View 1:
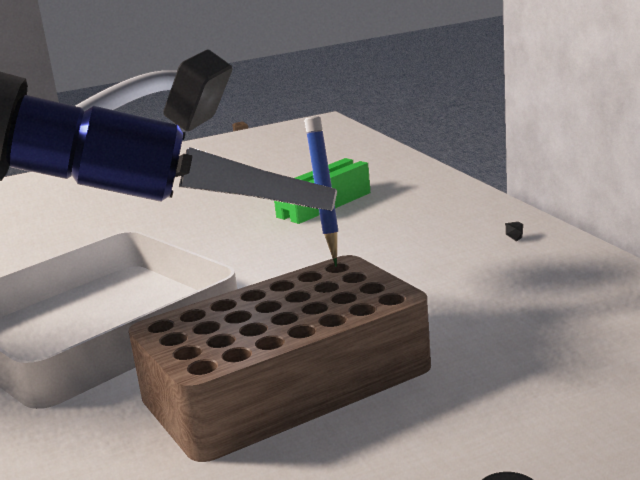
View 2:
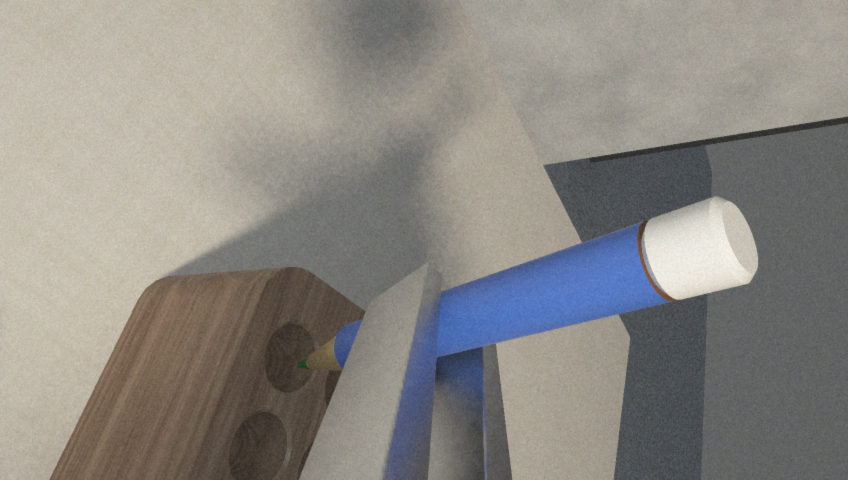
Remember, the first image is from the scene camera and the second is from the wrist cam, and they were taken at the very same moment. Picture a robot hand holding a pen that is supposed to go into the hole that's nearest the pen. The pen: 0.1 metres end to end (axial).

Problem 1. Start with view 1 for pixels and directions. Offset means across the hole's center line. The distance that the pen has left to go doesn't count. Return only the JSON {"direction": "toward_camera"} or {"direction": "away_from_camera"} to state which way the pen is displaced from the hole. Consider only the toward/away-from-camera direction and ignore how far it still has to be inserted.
{"direction": "toward_camera"}

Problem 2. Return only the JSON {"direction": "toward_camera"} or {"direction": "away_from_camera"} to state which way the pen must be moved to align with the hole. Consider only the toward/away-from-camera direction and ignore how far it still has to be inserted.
{"direction": "away_from_camera"}

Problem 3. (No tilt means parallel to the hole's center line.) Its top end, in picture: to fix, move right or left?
right

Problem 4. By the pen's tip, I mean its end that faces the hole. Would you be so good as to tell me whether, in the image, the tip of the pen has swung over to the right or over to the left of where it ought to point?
It has swung 3° over to the right.

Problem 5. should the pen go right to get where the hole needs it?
yes

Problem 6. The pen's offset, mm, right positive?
-1 mm

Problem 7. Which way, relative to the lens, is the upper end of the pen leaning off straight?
Away from the lens
